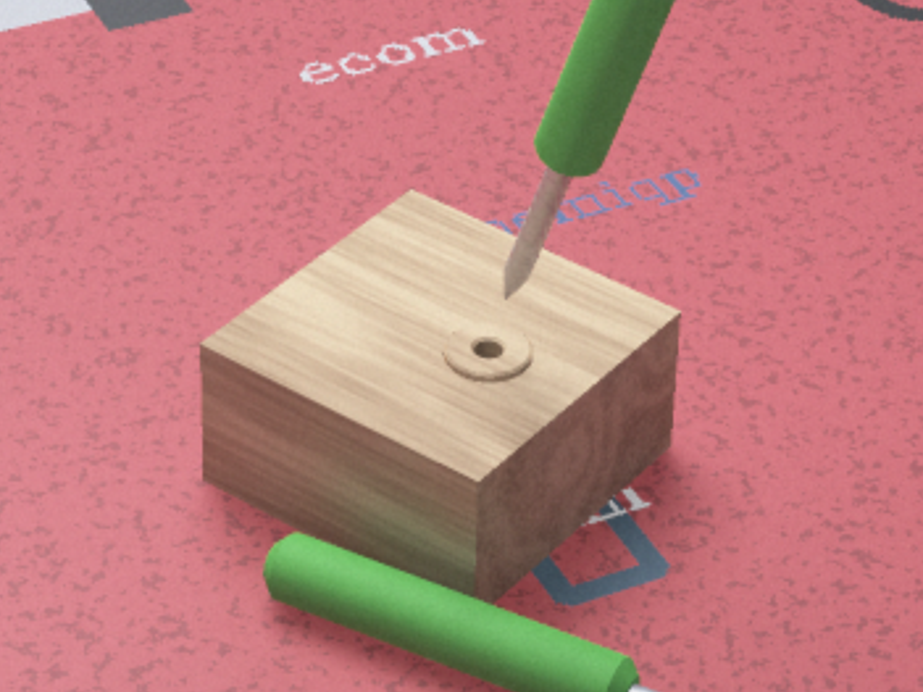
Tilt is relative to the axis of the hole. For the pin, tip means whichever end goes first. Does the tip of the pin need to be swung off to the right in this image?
Yes.
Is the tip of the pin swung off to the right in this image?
No.
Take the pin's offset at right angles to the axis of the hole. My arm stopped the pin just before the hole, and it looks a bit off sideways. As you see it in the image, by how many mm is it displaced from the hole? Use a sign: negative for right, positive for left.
-2.2 mm
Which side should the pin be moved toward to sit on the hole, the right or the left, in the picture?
left
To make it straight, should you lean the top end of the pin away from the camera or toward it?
away
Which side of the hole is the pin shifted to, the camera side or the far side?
The far side, 1.7 mm.
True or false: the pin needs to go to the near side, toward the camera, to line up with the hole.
True
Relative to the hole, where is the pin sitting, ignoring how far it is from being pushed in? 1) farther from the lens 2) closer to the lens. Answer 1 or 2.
1
